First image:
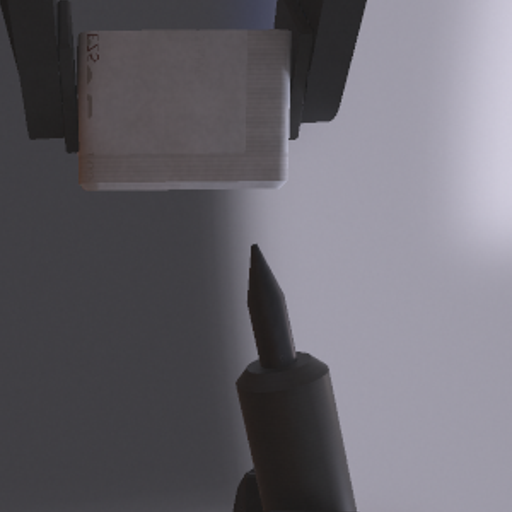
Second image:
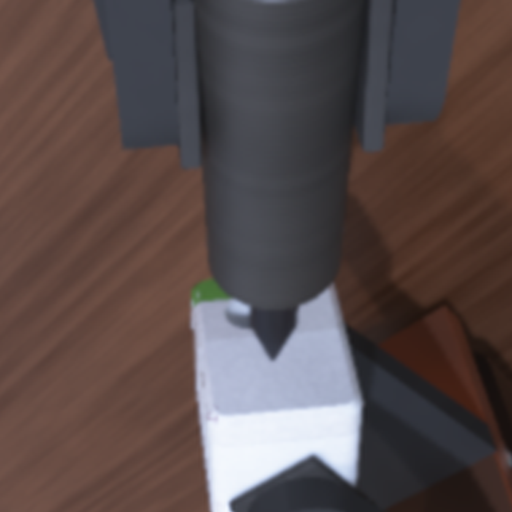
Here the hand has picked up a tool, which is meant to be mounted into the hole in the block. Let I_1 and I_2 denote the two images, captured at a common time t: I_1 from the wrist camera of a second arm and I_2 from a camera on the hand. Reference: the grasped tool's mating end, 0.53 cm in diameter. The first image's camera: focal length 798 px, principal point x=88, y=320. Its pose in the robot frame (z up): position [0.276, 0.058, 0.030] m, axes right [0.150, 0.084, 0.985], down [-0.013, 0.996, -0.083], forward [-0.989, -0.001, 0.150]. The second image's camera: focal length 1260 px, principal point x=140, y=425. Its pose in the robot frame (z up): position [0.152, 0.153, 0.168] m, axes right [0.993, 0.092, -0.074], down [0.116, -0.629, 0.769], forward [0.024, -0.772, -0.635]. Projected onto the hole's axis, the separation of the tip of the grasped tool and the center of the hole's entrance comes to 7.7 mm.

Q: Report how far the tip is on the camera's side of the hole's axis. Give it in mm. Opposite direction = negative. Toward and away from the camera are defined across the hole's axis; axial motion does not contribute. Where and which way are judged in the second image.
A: 16.1

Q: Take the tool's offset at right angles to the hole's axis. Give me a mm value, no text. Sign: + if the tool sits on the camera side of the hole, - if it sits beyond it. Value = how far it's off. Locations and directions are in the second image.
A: 16.1
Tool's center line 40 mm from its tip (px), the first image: x=308, y=504

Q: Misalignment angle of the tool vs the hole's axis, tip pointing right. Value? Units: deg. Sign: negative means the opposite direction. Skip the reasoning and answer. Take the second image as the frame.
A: 0
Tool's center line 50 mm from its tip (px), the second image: x=277, y=21
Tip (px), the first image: x=254, y=244
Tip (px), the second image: x=272, y=358
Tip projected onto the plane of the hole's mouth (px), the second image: x=272, y=405

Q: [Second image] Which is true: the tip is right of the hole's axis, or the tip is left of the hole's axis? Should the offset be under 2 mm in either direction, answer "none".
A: Right
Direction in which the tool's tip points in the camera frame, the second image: [0.08, 0.48, 0.87]
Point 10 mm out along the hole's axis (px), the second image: x=248, y=251
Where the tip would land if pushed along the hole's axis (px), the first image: x=255, y=188
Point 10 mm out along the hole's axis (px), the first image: x=137, y=261
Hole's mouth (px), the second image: x=249, y=312
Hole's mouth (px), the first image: x=137, y=189

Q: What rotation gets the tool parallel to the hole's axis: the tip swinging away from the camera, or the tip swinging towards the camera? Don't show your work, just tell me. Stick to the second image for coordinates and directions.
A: Towards
